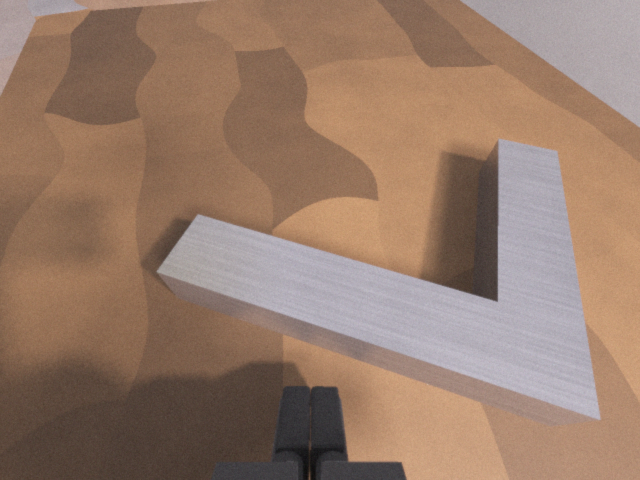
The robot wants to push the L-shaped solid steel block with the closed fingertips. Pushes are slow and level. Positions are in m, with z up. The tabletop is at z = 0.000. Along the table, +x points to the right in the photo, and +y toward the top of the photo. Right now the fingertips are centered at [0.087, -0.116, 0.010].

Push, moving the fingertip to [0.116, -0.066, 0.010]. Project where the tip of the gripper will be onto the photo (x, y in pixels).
[382, 276]

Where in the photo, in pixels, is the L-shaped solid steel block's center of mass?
[429, 275]

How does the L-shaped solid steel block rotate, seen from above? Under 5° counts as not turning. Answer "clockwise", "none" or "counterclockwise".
clockwise

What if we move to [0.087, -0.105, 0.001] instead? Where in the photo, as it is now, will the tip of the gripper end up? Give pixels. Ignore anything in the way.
[310, 381]
